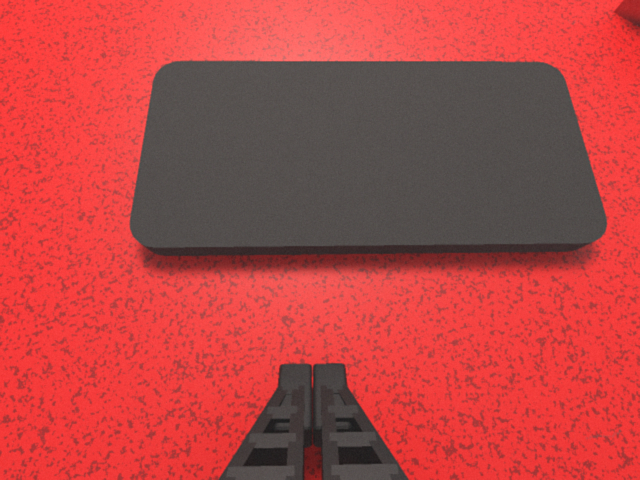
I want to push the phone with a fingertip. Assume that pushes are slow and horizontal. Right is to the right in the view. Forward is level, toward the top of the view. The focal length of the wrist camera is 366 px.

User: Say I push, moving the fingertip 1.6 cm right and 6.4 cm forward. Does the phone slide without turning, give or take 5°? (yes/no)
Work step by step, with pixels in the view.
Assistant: The push goes from (312, 372) to (359, 182).
In the view, it goes mostly up.
The center of mass is at (364, 151).
The push's line passes through the center of mass.
Pushing up, through the center of mass, slides it with almost no turn.
Answer: yes

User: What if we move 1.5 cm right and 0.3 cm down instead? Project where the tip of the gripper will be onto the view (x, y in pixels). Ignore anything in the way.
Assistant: (360, 372)
